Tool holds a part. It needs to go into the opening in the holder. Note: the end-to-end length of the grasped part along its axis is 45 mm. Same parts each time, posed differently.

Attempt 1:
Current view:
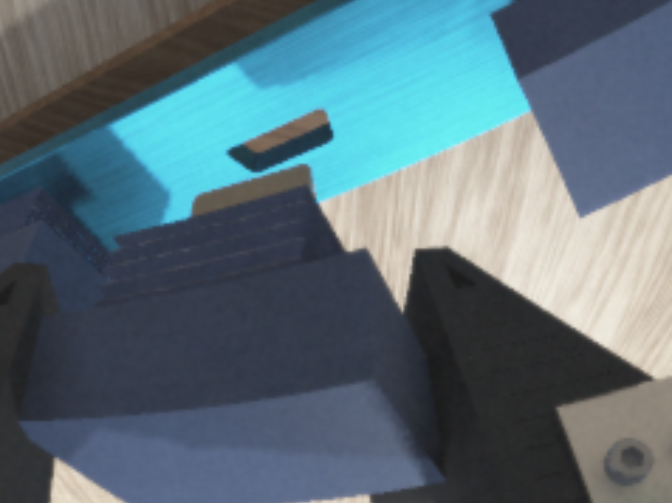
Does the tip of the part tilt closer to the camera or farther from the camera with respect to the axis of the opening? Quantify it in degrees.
1 deg farther
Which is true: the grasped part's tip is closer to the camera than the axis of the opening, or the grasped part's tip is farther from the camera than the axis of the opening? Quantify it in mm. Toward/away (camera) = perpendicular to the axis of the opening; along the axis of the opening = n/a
4 mm closer
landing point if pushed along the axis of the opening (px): [266, 123]

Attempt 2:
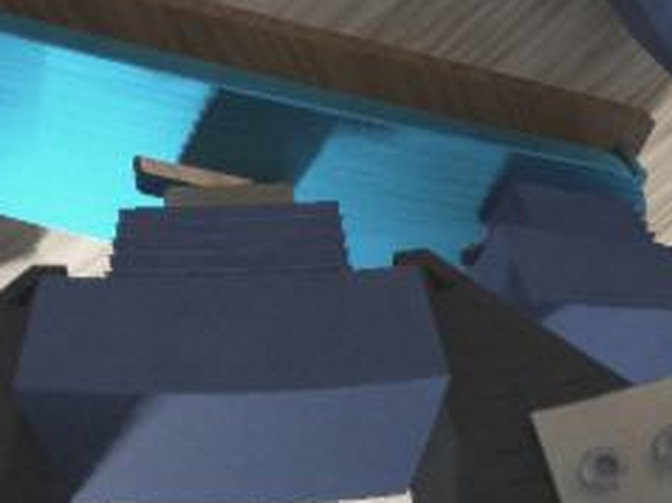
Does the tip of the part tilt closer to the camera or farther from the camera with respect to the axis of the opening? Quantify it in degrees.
0 deg
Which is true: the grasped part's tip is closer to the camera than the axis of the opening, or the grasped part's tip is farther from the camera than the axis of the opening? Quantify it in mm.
1 mm farther
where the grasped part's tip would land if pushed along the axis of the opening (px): [230, 194]

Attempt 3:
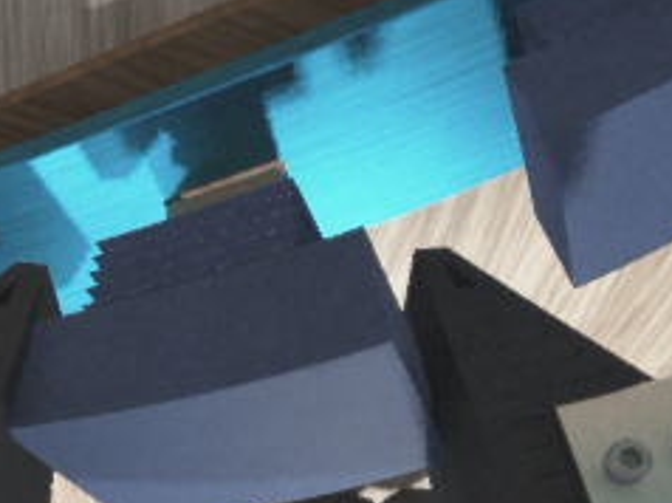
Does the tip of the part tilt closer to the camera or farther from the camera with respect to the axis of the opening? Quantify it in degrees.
0 deg
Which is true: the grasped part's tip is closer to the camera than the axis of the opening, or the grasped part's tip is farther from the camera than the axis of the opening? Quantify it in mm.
0 mm
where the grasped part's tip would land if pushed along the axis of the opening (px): [230, 197]

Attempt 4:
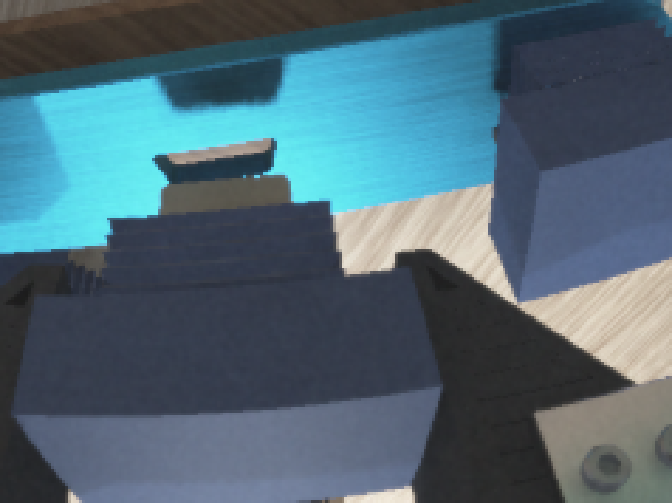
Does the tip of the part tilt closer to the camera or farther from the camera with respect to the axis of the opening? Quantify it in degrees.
0 deg
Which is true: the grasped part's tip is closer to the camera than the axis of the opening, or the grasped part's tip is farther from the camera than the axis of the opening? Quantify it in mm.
1 mm closer
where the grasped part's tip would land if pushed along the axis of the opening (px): [225, 158]

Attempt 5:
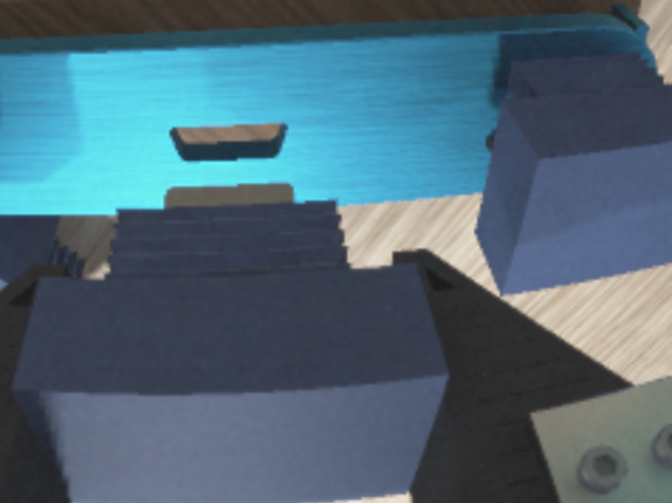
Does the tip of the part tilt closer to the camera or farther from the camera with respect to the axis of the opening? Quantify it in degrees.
0 deg
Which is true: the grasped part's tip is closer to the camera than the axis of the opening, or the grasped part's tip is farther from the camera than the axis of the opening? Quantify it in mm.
0 mm
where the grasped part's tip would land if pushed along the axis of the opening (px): [228, 143]

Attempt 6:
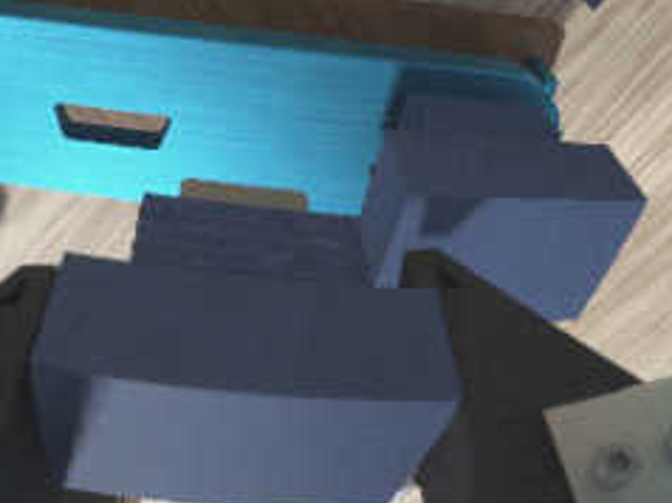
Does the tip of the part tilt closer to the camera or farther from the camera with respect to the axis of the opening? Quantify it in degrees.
0 deg
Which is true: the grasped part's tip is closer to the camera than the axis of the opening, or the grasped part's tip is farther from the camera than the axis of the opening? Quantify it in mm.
0 mm
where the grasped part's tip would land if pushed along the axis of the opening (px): [239, 142]

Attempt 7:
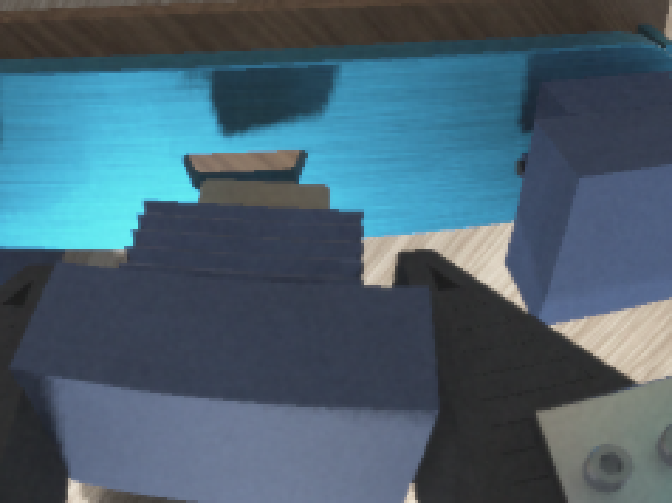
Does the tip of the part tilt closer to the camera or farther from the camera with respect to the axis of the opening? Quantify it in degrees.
5 deg closer
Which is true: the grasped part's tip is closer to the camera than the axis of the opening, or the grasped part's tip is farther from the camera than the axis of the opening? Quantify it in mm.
0 mm
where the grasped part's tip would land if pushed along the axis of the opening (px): [264, 169]

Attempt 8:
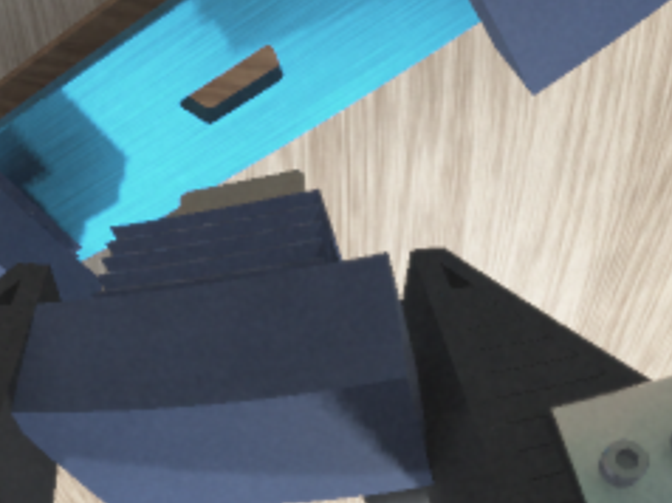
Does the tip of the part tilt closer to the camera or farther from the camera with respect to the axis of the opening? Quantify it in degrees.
3 deg closer
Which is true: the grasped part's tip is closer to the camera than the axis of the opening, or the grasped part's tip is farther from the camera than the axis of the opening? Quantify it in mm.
5 mm farther
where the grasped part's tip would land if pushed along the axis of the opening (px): [239, 111]
